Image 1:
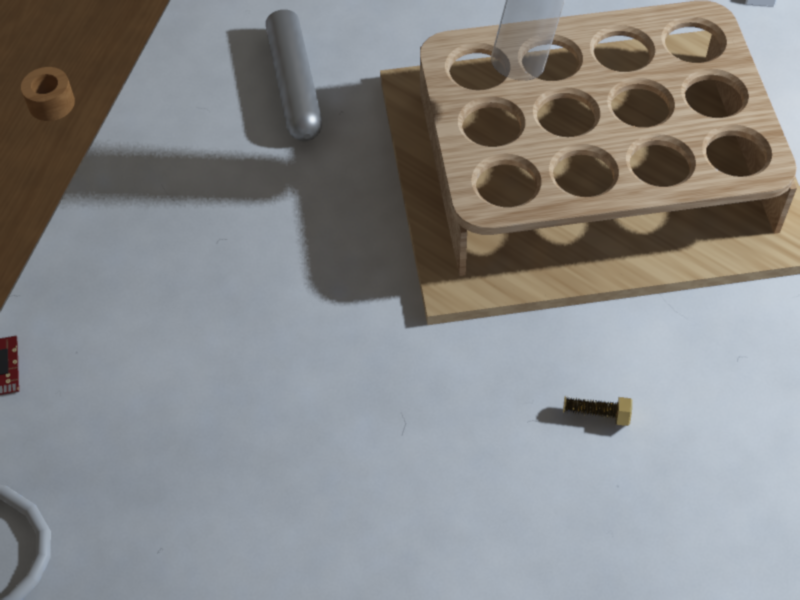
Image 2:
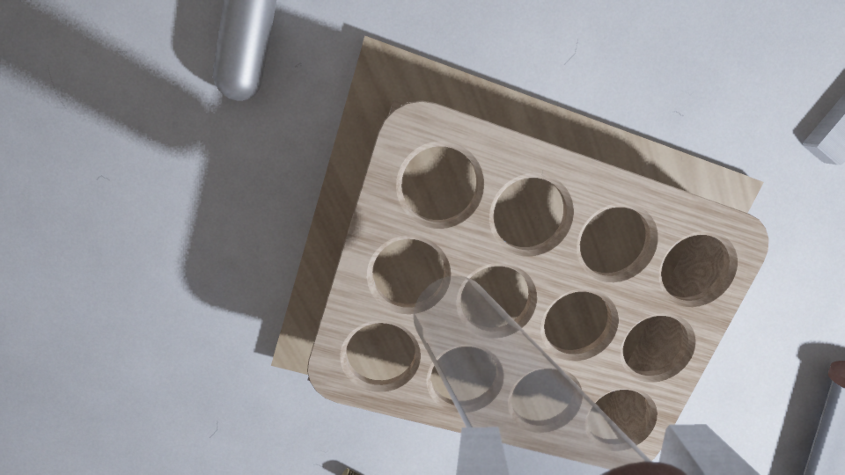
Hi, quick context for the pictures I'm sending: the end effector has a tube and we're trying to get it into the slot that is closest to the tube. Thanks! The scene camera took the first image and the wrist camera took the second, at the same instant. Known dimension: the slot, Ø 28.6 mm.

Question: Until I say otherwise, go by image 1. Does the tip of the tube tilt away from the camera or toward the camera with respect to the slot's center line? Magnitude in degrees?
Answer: 6° toward
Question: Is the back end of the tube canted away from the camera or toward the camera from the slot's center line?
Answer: Away
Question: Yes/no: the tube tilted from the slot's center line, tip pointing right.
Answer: No
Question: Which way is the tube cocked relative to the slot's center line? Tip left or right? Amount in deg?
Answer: 9° left
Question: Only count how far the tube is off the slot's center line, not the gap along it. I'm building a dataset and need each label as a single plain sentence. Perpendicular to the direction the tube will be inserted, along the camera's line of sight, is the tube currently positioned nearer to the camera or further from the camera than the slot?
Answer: It is positioned further from the camera.
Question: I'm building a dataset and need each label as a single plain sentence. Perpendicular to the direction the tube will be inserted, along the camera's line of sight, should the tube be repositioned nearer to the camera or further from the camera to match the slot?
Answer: It should be repositioned nearer to the camera.
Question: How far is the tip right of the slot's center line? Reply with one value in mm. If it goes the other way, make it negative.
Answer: +10.0
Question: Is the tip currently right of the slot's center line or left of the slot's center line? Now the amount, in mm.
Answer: 10.0 mm right
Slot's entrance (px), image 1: (491, 121)
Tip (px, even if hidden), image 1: (517, 63)
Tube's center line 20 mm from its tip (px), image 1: (526, 29)
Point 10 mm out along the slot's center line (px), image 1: (492, 107)
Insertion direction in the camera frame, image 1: [0.02, 0.55, 0.83]
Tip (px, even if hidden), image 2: (450, 311)
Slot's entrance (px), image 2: (409, 275)
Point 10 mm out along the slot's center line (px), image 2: (410, 285)
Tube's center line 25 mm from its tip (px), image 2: (478, 349)
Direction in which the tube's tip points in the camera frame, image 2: [-0.25, -0.27, 0.93]
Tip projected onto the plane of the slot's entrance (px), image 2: (439, 274)
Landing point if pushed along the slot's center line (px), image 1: (513, 112)
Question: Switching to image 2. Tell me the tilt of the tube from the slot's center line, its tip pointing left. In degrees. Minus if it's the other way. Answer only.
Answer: +10
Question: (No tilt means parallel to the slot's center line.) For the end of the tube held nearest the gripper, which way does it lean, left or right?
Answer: right
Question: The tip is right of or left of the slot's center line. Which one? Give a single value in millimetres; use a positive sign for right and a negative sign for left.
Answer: +11.8
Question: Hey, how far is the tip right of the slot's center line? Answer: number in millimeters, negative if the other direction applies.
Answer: +11.8
